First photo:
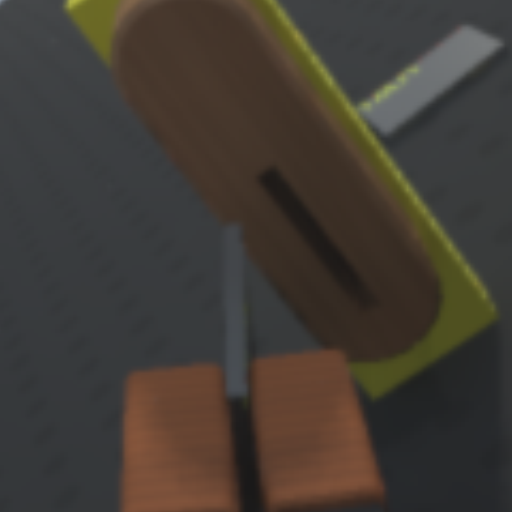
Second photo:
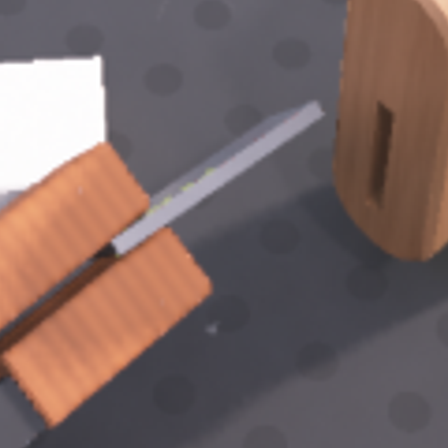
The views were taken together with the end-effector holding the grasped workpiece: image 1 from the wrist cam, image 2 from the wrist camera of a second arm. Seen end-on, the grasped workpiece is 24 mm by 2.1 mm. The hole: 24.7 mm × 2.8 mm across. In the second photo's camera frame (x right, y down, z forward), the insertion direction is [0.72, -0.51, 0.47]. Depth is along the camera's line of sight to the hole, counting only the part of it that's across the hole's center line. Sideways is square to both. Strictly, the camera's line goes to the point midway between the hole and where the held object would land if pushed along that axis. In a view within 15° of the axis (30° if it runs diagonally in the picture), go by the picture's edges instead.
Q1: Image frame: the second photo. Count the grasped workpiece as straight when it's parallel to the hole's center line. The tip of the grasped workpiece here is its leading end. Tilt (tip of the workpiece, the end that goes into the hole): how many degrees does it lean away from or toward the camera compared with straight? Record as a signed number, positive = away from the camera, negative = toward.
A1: -9.1°
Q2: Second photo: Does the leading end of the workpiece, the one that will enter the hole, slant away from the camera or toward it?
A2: toward
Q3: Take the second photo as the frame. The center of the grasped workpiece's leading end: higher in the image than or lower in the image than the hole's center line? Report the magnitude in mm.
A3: 11.4 mm higher
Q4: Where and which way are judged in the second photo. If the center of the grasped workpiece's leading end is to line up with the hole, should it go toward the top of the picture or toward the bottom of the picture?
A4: Down
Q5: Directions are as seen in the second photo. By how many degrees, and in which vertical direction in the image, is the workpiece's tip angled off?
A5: 4.9° down
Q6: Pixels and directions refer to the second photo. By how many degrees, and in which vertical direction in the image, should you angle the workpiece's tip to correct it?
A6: 4.9° up
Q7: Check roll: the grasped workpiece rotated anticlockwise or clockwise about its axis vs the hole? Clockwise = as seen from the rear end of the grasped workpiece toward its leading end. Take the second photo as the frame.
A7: Clockwise
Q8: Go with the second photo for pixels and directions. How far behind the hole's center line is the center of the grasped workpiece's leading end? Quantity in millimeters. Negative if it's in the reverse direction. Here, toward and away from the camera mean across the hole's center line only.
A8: 4.0
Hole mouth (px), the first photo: [319, 242]
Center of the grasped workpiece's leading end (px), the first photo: [242, 301]
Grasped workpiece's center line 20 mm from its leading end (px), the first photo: [245, 405]
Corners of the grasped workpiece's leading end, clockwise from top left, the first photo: [224, 224], [241, 223], [258, 372], [242, 373]
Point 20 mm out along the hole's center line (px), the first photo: [341, 314]
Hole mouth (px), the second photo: [379, 159]
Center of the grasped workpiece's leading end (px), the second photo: [297, 115]
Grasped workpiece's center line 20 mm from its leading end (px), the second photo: [174, 199]
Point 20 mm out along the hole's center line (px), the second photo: [271, 251]
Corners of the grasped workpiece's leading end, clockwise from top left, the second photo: [270, 116], [316, 99], [325, 113], [278, 129]
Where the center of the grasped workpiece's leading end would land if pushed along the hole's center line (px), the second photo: [314, 100]
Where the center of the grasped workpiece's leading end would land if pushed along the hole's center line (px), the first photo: [240, 290]
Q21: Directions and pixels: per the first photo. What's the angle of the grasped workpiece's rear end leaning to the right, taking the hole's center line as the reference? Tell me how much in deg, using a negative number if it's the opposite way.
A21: -4.7
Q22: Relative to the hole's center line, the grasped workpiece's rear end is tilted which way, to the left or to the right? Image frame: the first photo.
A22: Left
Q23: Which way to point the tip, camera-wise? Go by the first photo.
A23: Away from the camera.
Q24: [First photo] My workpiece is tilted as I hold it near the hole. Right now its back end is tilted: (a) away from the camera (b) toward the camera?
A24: a
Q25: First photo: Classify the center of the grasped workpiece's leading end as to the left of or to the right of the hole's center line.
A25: Left
